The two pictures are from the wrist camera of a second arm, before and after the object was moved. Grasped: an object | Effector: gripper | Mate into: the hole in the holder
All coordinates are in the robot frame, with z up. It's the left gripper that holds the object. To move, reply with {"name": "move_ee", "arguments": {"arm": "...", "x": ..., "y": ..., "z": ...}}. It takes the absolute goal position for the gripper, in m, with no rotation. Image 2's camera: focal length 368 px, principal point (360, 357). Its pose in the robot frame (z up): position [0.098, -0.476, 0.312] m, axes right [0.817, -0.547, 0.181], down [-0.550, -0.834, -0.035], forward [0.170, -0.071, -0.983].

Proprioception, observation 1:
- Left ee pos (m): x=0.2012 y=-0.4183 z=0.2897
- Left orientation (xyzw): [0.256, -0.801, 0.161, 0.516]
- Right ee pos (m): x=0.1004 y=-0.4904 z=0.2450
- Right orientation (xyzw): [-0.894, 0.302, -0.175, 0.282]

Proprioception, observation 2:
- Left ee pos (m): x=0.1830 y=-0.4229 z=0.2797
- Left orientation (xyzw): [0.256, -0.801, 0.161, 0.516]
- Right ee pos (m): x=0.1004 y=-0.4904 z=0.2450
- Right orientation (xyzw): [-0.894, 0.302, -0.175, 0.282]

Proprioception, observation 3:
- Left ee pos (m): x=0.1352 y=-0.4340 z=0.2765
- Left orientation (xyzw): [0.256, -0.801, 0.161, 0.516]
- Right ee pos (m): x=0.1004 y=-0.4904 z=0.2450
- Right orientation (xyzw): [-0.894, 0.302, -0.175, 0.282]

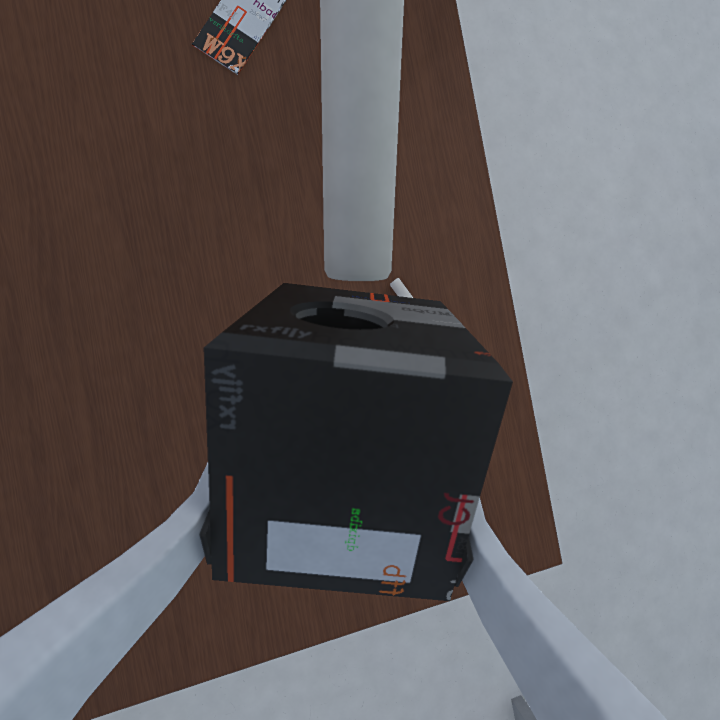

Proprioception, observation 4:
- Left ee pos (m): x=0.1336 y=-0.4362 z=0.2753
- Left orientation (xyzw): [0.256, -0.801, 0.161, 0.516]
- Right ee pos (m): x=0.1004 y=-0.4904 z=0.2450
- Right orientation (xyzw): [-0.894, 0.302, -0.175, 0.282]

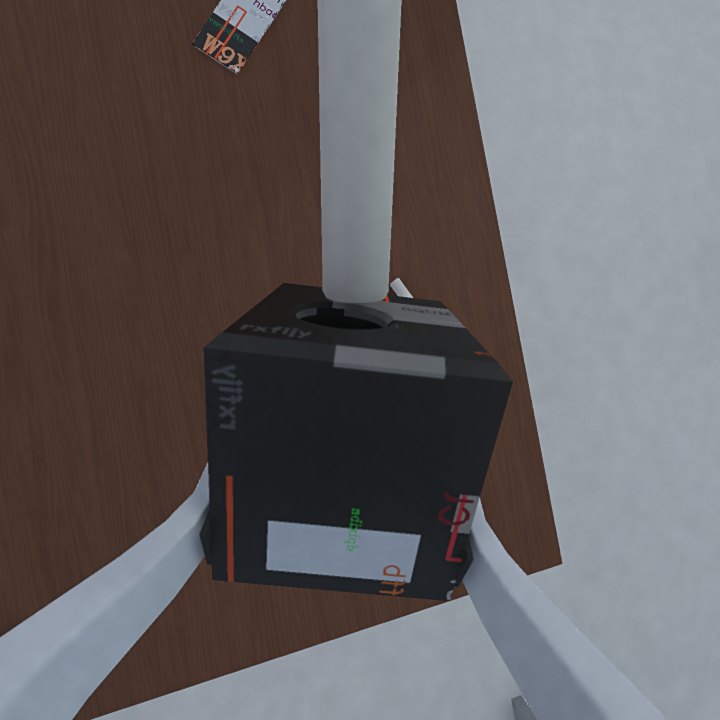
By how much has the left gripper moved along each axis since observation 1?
x=-0.0676 y=-0.0179 z=-0.0144

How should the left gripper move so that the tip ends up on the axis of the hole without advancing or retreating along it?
{"name": "move_ee", "arguments": {"arm": "left", "x": 0.1311, "y": -0.4361, "z": 0.2785}}
